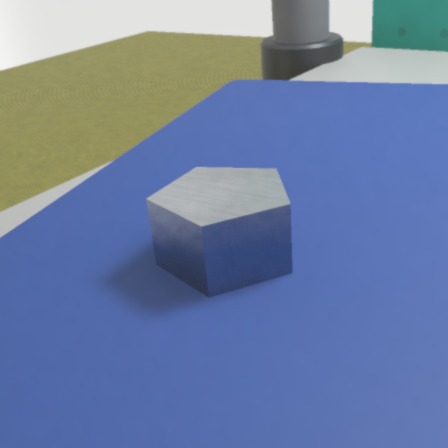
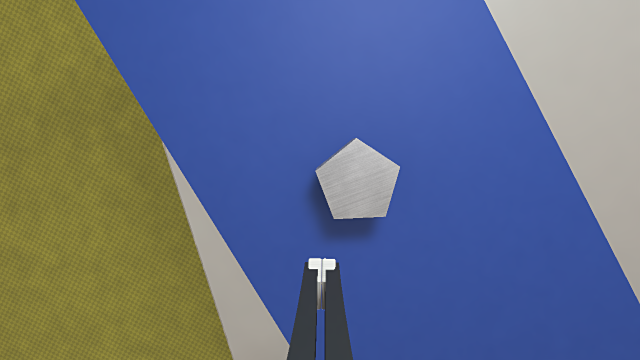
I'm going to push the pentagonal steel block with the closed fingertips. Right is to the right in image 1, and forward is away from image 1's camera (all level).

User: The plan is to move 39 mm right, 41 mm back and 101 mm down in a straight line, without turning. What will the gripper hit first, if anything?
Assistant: Nothing
